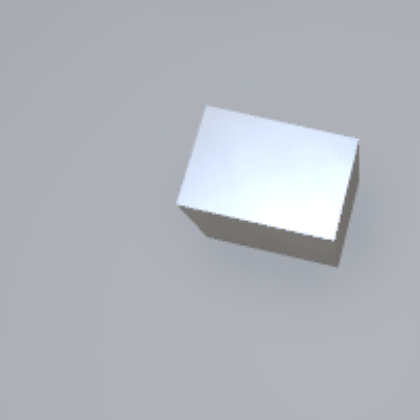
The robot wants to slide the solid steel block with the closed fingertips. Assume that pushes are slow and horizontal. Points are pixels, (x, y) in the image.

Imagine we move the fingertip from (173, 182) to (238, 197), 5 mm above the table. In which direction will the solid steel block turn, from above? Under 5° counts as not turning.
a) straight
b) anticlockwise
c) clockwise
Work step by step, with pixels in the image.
In the image, it goes mostly right.
The center of mass is at (276, 192). Projected to the push's height, it's at (282, 207).
The push's line passes through the center of mass.
Pushing right, through the center of mass, slides it with almost no turn.
Answer: a
